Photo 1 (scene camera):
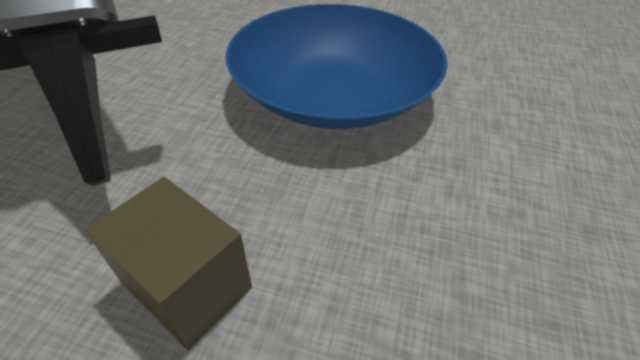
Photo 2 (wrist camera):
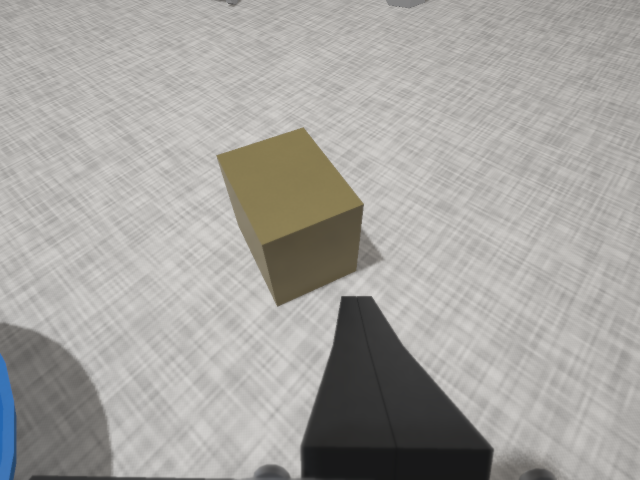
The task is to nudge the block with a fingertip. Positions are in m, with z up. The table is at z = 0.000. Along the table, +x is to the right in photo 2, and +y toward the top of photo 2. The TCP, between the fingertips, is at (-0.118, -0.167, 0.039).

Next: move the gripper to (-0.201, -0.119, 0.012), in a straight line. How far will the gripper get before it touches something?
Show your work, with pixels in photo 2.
Path of the gripper's tip: (355, 311) to (179, 248)
Height above the table: 0.039 m to 0.012 m
After 0.039 m, a finger hits the block at (268, 270).
Answer: About 0.039 m
